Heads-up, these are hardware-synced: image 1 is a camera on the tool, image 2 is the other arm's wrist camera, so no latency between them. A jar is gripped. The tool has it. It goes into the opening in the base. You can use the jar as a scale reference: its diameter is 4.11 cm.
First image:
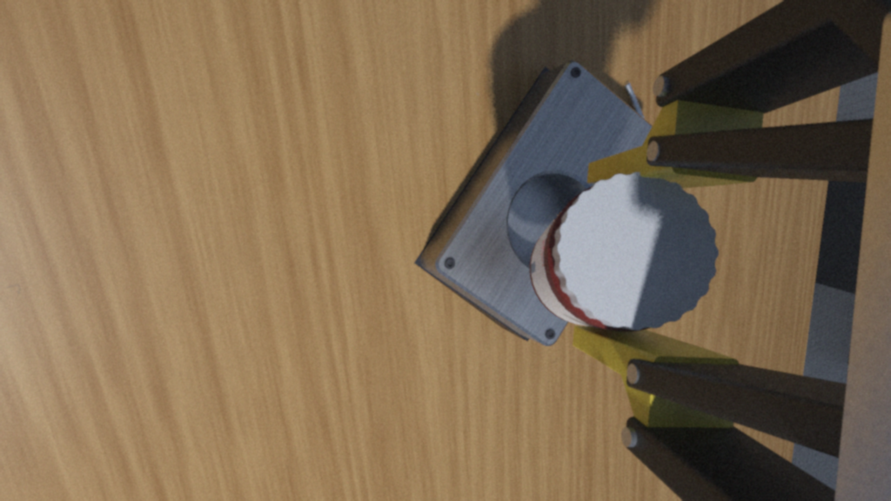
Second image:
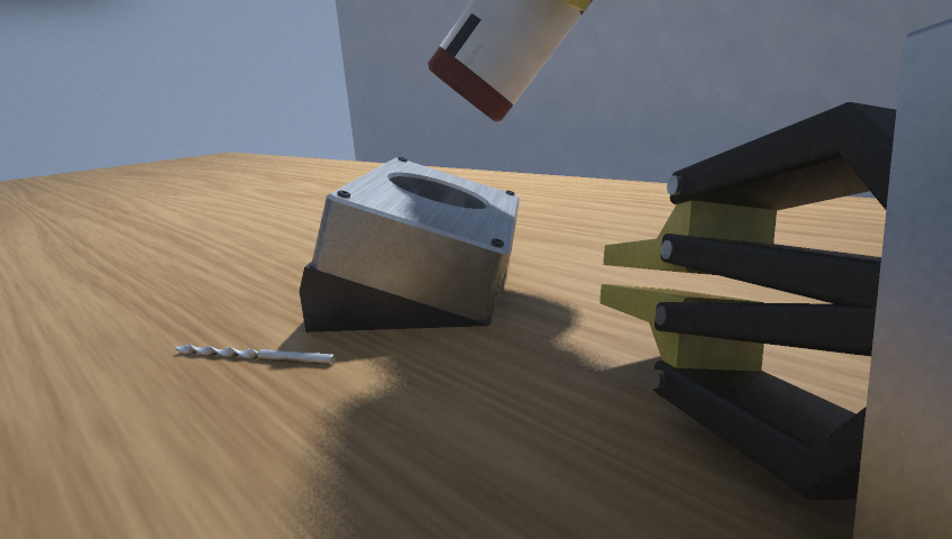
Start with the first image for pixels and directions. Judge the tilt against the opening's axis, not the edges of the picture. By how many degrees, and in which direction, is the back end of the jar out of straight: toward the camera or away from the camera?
20°, toward the camera

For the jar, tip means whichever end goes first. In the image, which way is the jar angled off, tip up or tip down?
Tip down

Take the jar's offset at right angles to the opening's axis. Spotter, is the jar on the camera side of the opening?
Yes

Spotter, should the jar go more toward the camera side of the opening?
No

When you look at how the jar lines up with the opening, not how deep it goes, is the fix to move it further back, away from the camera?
Yes

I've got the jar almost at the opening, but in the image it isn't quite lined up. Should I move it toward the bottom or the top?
top

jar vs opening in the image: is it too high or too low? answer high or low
low

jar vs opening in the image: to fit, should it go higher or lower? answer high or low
high
